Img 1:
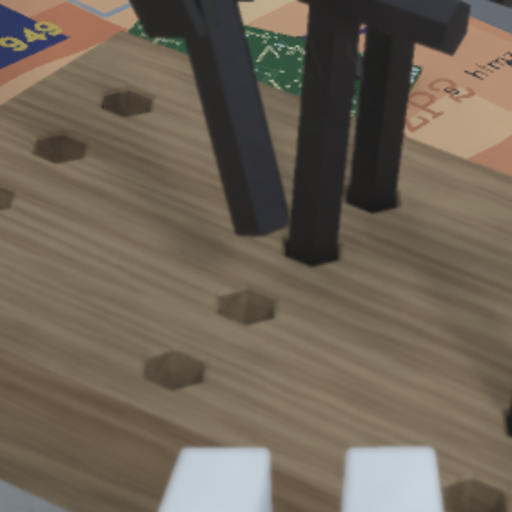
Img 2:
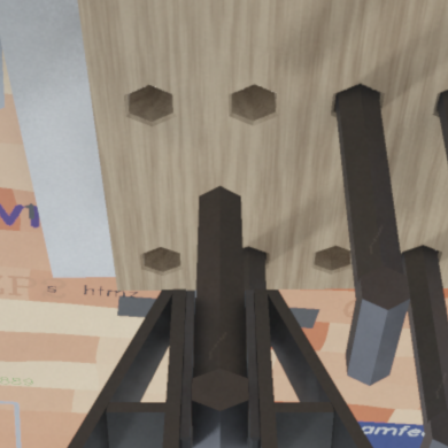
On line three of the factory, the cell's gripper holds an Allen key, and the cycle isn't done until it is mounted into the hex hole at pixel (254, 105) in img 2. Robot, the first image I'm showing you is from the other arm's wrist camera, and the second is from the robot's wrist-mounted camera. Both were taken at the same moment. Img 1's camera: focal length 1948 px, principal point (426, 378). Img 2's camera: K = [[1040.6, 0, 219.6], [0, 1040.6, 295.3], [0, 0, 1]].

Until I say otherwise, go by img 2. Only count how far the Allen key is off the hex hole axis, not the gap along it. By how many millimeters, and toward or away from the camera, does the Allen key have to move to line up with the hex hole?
5 mm toward the camera.
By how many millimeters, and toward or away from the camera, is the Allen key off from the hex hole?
5 mm away from the camera.
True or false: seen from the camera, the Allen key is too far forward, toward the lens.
False
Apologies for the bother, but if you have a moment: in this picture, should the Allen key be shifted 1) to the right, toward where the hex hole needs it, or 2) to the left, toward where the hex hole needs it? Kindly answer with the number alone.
1
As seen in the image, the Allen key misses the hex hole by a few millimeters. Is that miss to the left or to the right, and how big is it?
To the left, 6 mm
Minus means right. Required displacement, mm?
-6 mm
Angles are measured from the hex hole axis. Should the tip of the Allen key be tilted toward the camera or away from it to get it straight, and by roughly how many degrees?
Toward the camera, 19°
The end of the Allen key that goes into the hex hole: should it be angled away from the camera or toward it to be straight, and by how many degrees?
Toward the camera, 19°
